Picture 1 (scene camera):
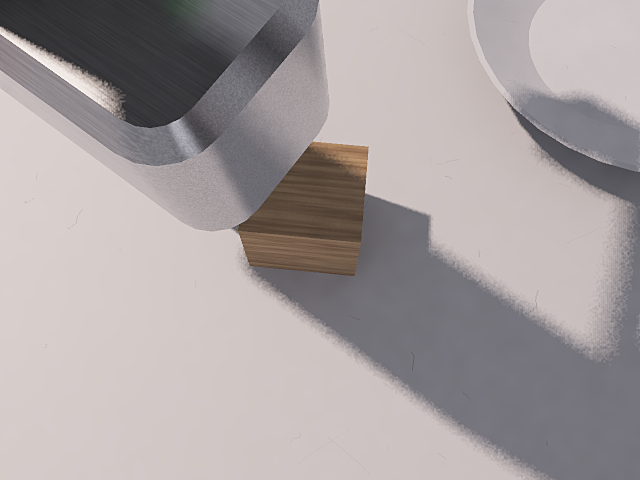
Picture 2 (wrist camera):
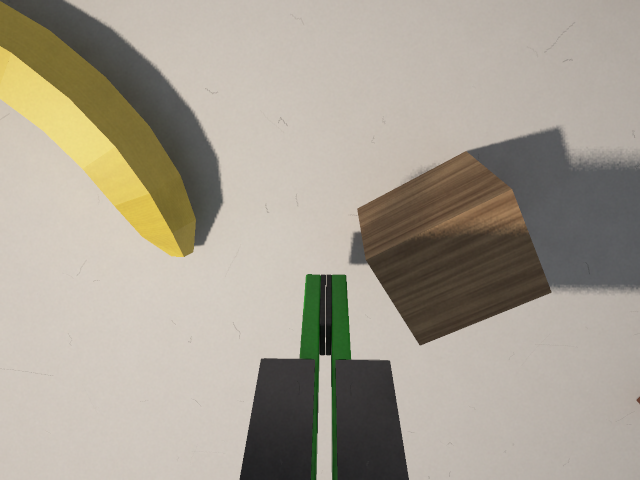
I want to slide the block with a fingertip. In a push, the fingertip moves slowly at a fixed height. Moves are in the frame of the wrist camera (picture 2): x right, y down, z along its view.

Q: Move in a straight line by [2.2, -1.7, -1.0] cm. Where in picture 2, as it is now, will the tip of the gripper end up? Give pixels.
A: [387, 246]

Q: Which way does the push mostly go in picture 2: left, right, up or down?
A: right

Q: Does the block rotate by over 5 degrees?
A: Yes
